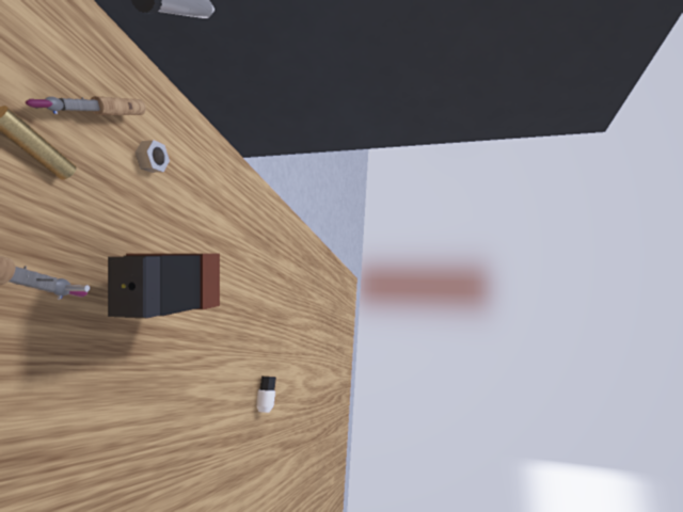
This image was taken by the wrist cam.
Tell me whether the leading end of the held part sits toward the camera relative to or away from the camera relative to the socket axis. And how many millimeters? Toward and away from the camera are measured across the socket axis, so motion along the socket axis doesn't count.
away, 0.1 mm
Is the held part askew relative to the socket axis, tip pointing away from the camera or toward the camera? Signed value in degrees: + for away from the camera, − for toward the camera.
10.8
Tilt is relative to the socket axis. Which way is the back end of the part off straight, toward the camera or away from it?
Toward the camera, by 10.8°.
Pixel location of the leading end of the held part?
[85, 293]
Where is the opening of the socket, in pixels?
[131, 286]
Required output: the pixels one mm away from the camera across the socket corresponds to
1.6
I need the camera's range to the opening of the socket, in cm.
23.1 cm
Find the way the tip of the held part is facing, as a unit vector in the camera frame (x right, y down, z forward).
[0.11, 0.28, 0.95]
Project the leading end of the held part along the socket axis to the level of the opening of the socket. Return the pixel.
[131, 288]
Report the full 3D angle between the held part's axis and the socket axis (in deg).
18.5°
